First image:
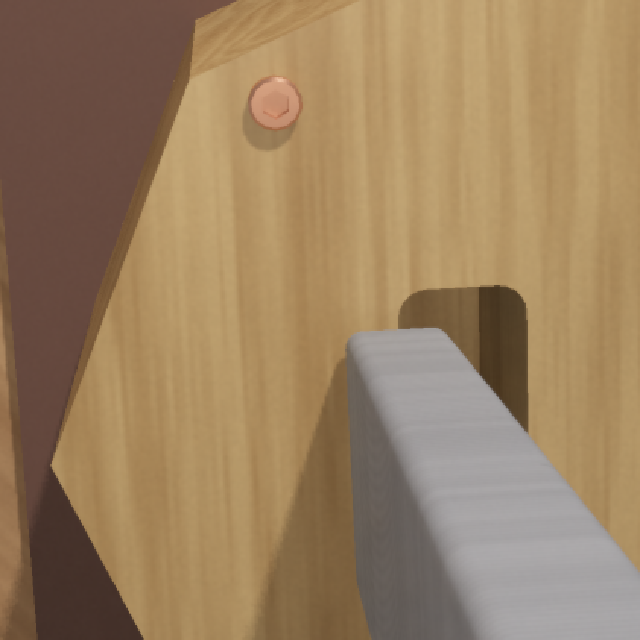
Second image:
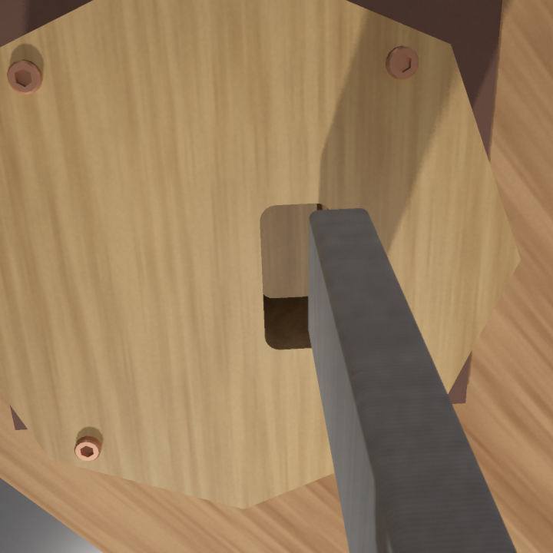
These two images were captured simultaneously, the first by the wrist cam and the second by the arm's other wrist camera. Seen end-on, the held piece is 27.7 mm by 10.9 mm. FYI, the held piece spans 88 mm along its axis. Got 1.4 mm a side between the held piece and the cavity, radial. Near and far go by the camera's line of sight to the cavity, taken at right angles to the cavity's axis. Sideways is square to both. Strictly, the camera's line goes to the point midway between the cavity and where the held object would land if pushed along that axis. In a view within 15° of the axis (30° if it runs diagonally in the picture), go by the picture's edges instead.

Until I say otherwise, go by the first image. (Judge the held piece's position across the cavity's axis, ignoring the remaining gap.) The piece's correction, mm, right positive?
8 mm
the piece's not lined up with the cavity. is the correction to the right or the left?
to the right
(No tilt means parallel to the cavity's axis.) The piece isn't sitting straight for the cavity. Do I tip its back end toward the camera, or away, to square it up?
Away
